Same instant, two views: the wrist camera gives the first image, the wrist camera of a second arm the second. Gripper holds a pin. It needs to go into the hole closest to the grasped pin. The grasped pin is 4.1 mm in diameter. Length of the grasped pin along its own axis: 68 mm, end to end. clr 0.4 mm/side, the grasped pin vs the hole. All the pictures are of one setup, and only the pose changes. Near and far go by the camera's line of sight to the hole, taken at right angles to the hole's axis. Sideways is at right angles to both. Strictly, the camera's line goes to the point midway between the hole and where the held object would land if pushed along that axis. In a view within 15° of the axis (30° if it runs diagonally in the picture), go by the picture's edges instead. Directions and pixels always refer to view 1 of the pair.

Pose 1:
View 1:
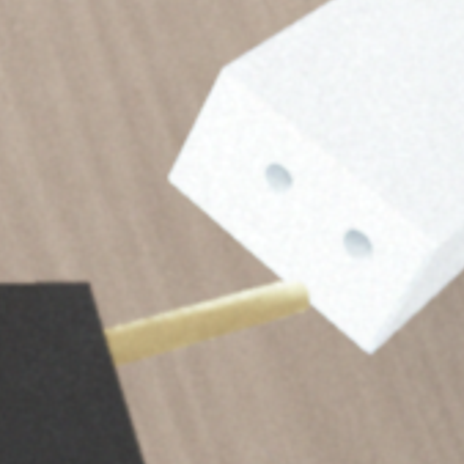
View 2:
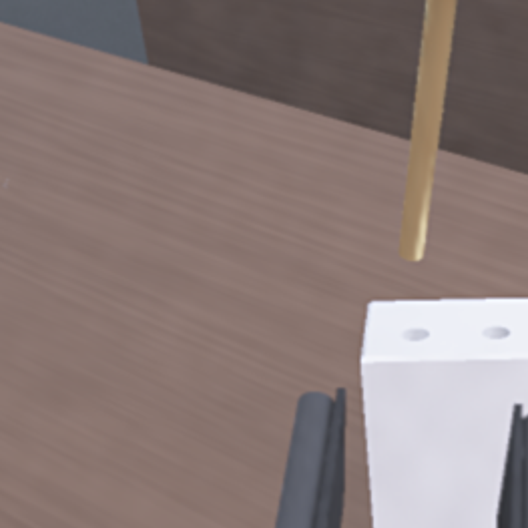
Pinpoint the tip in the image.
(297, 295)
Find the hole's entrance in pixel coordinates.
(357, 245)

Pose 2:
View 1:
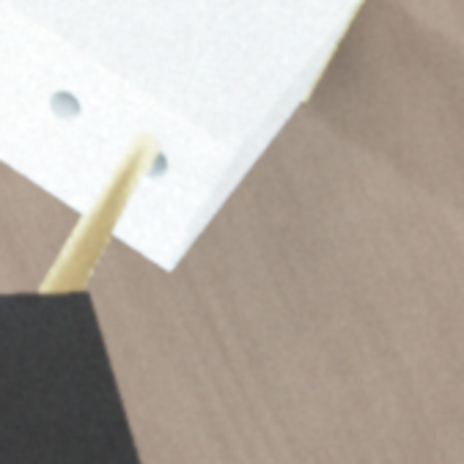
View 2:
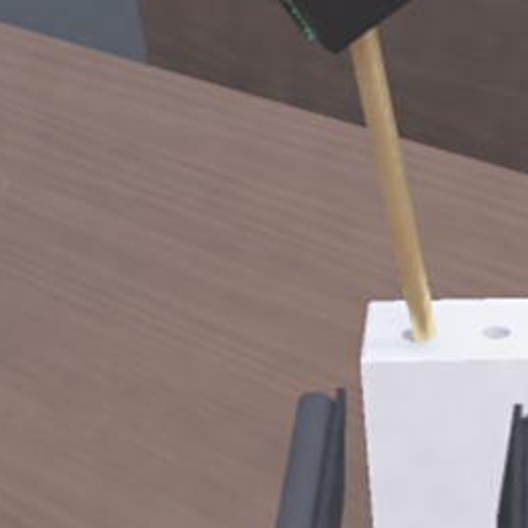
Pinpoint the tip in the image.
(144, 144)
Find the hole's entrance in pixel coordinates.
(151, 162)

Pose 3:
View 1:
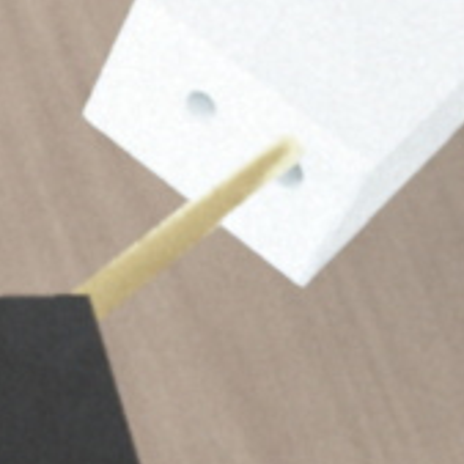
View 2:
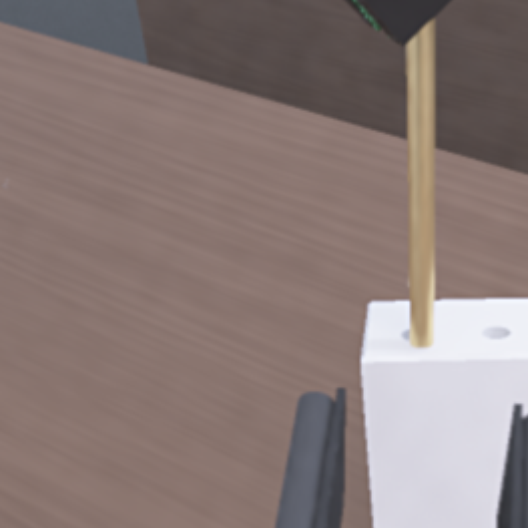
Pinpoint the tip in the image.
(290, 146)
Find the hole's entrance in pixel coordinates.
(286, 172)
